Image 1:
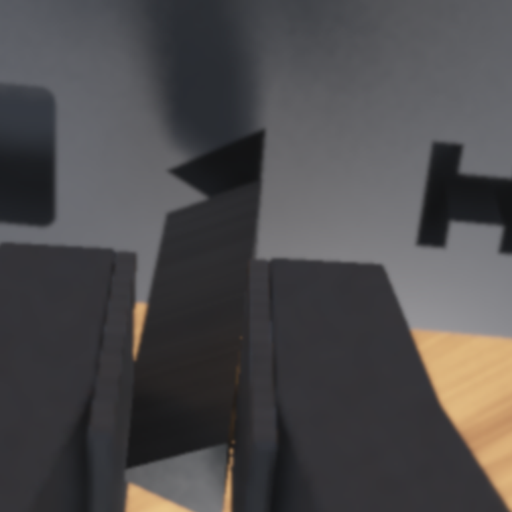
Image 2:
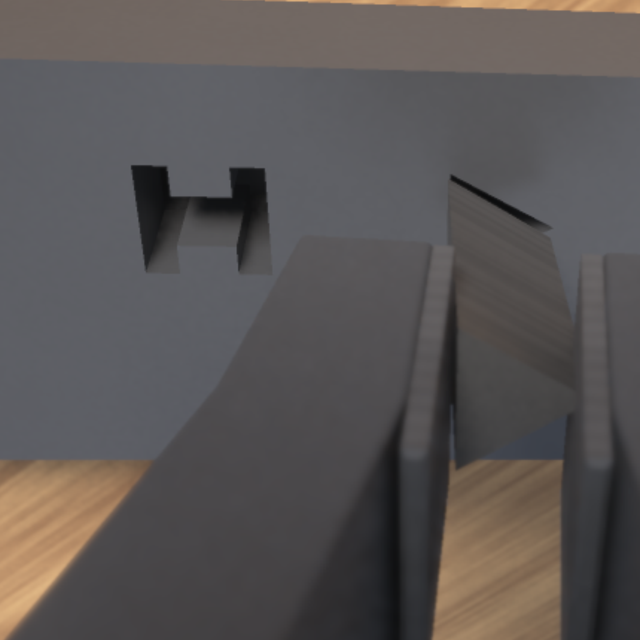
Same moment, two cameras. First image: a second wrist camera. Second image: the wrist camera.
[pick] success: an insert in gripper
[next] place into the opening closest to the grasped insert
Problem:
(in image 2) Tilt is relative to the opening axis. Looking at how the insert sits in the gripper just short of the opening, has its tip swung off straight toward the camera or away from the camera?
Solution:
Its tip has swung 14° away from the camera.
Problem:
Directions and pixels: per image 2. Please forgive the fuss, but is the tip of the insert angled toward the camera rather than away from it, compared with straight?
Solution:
No
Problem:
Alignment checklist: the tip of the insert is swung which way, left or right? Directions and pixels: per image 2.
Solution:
left
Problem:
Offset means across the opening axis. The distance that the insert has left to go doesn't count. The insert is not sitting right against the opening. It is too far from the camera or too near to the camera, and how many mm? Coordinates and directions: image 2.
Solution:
Too near to the camera, by 2.2 mm.
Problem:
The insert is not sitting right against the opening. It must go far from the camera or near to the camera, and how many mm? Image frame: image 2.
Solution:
Far from the camera, by 2.2 mm.
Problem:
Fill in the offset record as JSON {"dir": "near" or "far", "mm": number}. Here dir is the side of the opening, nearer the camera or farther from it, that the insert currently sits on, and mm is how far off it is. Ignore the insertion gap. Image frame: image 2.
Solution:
{"dir": "near", "mm": 2.2}
